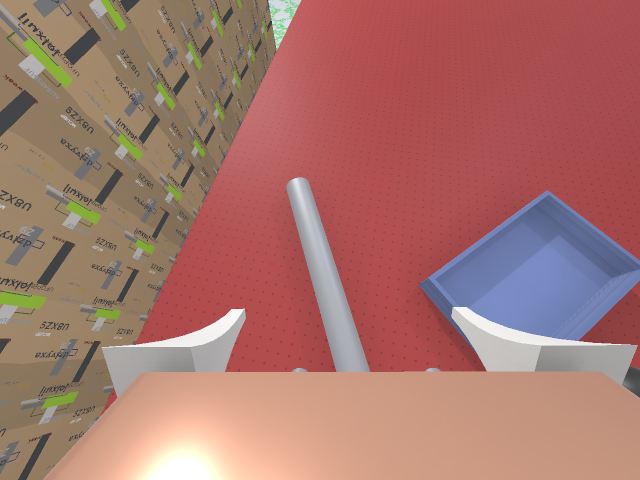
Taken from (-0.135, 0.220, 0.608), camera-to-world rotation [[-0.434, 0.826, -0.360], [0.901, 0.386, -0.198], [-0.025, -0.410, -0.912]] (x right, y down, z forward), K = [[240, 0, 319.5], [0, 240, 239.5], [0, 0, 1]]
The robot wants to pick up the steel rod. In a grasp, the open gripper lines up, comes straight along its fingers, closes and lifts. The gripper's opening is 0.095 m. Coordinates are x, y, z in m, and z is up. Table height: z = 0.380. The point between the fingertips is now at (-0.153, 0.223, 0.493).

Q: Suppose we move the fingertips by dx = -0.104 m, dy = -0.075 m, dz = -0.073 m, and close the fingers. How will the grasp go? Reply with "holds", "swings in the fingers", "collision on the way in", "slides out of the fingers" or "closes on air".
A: closes on air

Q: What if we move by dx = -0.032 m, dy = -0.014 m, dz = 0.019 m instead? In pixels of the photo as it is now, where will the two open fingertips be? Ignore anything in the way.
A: (245, 228) and (456, 225)

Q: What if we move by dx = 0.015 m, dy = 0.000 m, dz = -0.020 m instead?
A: (241, 345) and (426, 345)

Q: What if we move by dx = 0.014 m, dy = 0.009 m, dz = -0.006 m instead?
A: (248, 350) and (458, 350)

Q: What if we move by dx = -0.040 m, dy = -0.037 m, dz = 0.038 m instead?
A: (194, 169) and (427, 165)
